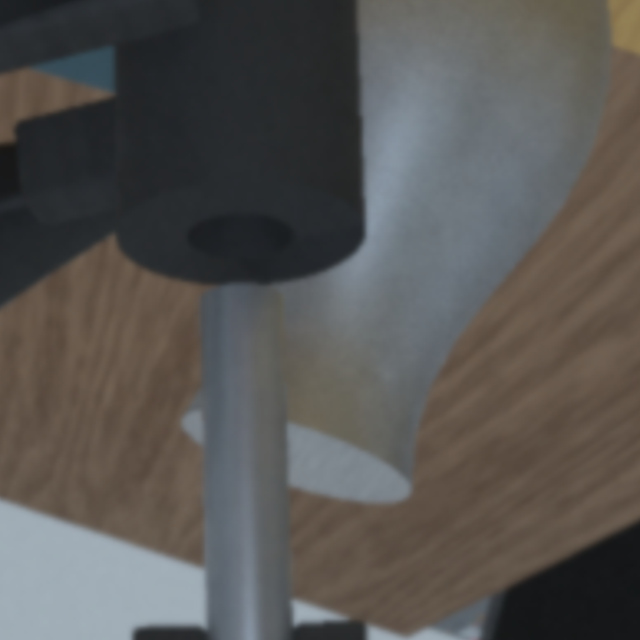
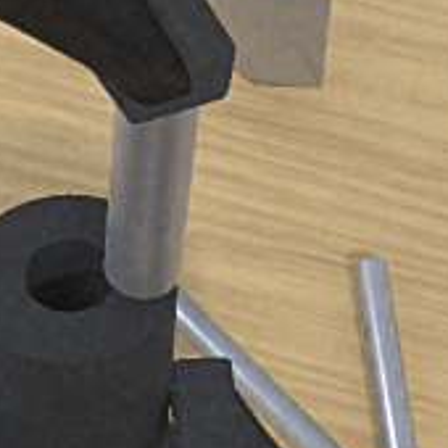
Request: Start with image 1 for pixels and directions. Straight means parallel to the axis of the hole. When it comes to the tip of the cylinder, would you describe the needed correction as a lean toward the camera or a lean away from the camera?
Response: Away

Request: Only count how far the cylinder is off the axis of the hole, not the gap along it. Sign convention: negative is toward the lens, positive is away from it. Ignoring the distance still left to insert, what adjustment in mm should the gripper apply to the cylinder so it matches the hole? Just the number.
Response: -7
